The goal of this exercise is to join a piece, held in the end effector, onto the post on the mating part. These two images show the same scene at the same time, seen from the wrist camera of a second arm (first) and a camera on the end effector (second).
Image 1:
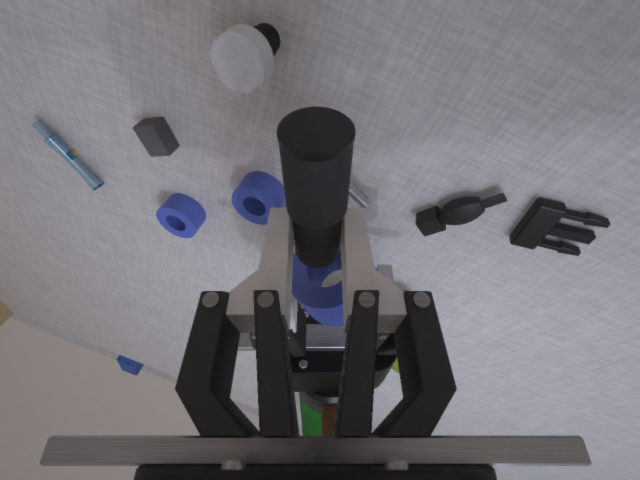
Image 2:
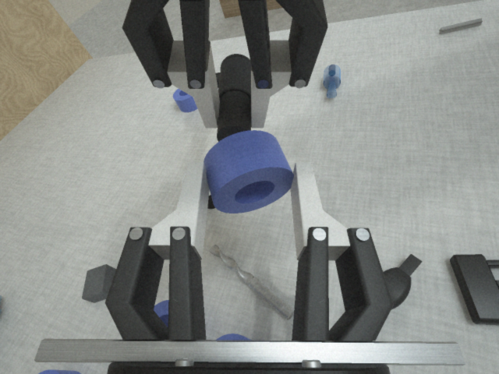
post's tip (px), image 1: [317, 249]
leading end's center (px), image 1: [327, 266]
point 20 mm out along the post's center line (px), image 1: [317, 274]
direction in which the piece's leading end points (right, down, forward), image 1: [-0.31, -0.56, -0.77]
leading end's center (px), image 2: [241, 157]
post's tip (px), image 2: [233, 137]
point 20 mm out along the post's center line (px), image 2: [232, 170]
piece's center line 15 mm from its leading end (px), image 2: [251, 183]
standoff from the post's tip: 12.9 mm
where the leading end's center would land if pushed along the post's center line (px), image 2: [242, 137]
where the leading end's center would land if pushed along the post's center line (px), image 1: [328, 249]

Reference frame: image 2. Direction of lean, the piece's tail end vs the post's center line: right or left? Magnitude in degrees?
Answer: 18.0° right

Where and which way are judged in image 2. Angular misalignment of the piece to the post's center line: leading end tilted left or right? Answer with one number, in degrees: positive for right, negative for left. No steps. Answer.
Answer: -18.0

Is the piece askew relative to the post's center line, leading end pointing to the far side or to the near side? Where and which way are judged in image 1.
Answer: near side
